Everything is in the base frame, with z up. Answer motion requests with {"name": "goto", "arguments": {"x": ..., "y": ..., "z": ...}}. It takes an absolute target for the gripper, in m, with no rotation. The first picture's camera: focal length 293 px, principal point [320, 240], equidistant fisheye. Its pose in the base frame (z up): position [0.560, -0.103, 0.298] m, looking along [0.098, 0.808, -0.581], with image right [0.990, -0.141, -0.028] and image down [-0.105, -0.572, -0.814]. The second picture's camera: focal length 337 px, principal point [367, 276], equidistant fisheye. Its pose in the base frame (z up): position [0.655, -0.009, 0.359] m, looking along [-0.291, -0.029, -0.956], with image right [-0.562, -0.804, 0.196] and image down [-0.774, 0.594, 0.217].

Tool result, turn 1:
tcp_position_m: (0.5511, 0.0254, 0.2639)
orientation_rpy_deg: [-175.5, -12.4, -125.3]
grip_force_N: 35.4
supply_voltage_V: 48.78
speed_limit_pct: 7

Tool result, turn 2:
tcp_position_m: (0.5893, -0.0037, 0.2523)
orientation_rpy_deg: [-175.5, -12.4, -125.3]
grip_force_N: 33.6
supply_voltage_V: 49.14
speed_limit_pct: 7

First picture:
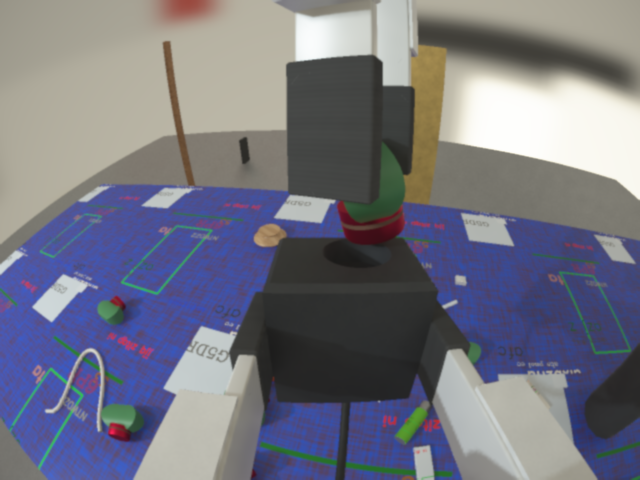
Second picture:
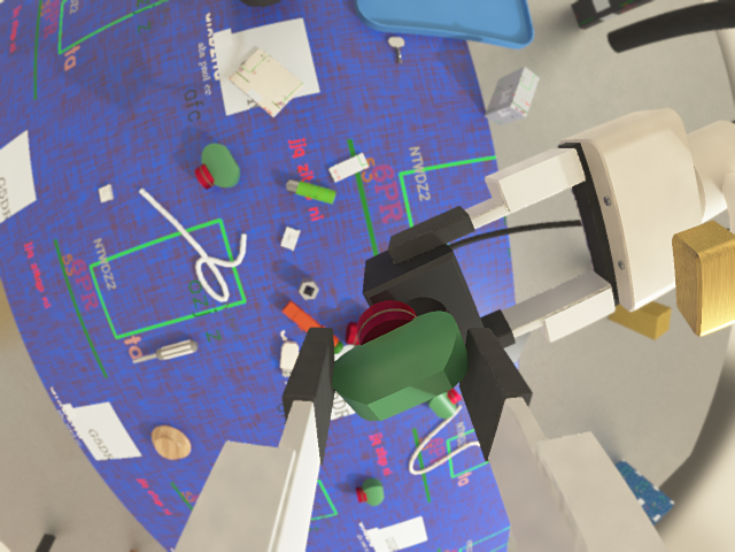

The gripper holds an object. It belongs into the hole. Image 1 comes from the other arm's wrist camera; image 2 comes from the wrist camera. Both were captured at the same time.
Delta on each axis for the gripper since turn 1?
(0.0382, -0.0291, -0.0116)
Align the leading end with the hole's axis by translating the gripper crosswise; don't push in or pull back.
{"name": "goto", "arguments": {"x": 0.5790, "y": -0.0148, "z": 0.2554}}
